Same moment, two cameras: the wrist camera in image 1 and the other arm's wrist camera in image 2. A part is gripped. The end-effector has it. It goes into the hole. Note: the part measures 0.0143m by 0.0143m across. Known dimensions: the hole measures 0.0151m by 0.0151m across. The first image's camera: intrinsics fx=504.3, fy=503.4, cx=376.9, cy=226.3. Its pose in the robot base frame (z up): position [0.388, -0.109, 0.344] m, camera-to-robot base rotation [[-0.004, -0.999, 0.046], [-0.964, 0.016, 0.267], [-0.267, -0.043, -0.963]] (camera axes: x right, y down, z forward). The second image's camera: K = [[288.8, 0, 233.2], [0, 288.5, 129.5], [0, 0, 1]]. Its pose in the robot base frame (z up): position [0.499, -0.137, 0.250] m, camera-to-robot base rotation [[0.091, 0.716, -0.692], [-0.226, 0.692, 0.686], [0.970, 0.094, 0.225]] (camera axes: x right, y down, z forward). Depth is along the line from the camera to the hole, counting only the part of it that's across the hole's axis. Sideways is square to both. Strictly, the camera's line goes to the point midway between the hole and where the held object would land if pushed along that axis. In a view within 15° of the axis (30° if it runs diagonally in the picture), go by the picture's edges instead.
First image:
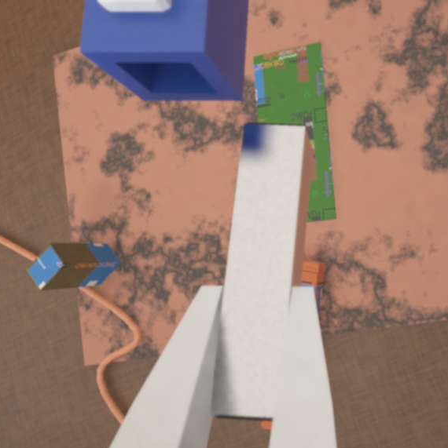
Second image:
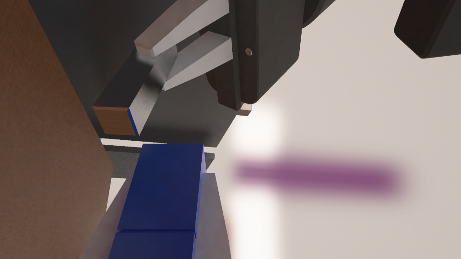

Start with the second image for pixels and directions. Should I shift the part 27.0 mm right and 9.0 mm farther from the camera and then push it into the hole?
No. Tilt the part's rear end 6° left, pivoting on its leading end. Then make that move, and push it straight in.
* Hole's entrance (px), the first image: [169, 79]
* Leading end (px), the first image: [280, 134]
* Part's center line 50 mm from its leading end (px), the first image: [259, 340]
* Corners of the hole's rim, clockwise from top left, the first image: [114, 62], [190, 62], [218, 93], [152, 93]
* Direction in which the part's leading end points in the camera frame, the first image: [0.05, -0.97, 0.24]
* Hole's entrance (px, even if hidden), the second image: [177, 162]
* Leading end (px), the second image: [115, 123]
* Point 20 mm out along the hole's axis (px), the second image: [183, 129]
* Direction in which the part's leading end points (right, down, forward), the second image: [-0.10, 0.68, -0.72]
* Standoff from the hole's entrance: 4.7 mm
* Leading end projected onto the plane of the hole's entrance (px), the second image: [112, 131]
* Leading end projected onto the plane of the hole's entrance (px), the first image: [281, 116]
